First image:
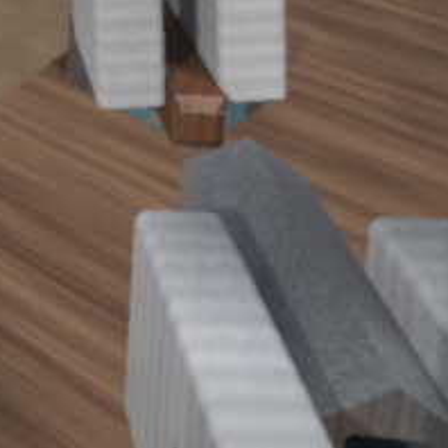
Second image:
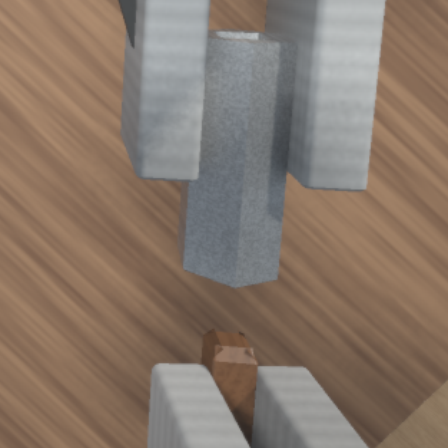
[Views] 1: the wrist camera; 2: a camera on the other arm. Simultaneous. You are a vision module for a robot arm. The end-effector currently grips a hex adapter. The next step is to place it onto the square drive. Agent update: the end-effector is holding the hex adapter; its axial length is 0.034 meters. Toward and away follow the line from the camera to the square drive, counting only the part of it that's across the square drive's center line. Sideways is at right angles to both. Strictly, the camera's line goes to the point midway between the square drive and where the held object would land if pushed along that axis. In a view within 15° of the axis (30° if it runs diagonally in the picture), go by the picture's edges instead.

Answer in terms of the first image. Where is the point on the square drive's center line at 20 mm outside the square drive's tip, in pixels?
(259, 238)
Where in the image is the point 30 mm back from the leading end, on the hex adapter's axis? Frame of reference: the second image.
(239, 62)
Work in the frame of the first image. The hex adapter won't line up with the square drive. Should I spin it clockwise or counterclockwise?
Spin it 5° counterclockwise.
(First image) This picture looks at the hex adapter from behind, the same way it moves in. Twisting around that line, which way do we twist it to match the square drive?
Counterclockwise.
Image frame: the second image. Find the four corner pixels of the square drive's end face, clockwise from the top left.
(207, 327), (243, 330), (254, 352), (216, 349)
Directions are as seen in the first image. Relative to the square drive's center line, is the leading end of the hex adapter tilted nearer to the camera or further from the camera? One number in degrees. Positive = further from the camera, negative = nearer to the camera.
0
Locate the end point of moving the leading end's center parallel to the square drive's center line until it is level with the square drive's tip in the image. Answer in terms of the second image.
(219, 330)
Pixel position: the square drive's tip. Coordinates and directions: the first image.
(201, 127)
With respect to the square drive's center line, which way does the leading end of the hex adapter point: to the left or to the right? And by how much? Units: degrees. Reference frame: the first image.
0 deg
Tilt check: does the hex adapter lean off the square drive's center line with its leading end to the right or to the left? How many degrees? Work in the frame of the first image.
0 deg
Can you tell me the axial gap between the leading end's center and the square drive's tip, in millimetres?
11 mm
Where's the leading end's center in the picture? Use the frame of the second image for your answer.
(224, 263)
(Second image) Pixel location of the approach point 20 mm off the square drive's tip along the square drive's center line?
(240, 208)
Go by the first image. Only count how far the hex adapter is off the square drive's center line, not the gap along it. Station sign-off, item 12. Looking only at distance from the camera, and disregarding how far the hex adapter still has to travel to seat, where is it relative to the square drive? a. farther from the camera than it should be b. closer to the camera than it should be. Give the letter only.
a
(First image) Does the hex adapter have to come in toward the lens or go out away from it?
in
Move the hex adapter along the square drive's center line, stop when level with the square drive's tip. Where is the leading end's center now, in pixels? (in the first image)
(209, 144)
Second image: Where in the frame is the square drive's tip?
(230, 339)
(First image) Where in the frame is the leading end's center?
(237, 199)
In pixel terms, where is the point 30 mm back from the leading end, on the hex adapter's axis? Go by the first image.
(360, 435)
